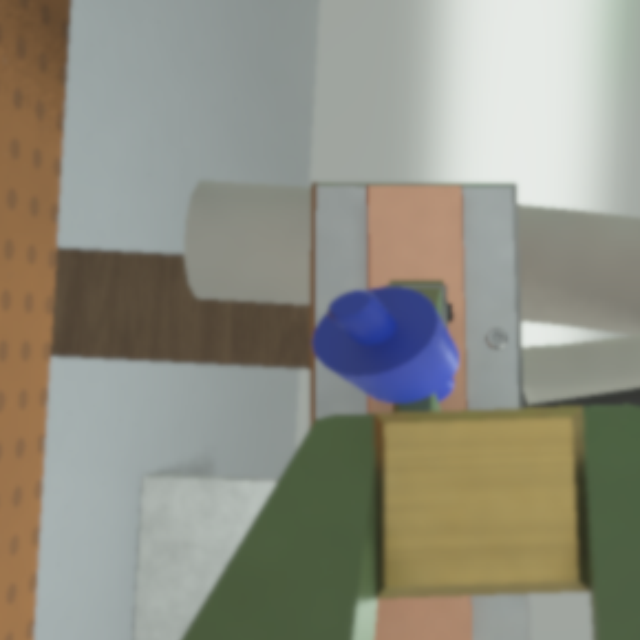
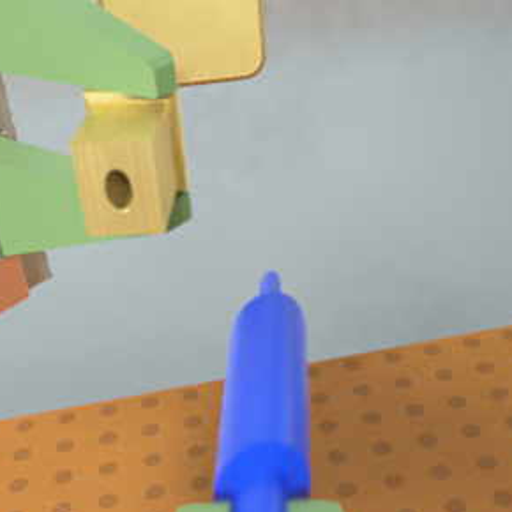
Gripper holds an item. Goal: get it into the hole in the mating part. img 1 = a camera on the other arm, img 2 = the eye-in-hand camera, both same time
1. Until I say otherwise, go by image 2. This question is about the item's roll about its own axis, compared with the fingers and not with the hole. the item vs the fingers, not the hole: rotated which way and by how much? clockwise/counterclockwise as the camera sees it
clockwise, 16°
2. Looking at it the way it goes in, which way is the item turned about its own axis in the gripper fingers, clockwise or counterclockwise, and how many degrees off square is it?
16° clockwise
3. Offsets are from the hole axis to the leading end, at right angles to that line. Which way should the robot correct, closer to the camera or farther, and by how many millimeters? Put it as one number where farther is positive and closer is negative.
-8.7 mm
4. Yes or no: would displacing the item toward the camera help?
Yes
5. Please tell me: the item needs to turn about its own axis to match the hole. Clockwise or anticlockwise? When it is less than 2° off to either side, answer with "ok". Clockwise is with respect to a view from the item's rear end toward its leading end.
anticlockwise
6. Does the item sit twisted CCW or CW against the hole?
It sits twisted 16° CW.
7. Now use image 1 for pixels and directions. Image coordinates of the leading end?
[349, 303]
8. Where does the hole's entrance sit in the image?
[494, 503]
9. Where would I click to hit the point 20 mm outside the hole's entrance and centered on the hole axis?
[502, 504]
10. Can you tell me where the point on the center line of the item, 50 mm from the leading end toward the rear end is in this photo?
[409, 367]
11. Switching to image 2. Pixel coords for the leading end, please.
[269, 282]
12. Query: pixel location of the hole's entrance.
[118, 190]
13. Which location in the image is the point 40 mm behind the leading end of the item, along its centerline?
[263, 441]
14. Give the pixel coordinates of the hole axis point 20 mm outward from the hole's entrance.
[94, 252]
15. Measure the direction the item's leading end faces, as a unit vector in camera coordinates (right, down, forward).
[-0.01, -0.64, 0.77]
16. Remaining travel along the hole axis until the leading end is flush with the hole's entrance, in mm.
1.5 mm
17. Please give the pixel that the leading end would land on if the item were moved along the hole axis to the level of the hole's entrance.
[269, 277]
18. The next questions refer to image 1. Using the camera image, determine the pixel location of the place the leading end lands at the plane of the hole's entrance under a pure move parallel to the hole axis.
[346, 300]
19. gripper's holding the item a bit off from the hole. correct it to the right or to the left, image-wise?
to the right
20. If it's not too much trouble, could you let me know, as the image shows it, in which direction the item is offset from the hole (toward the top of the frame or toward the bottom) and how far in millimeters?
Toward the top of the frame, 21.6 mm
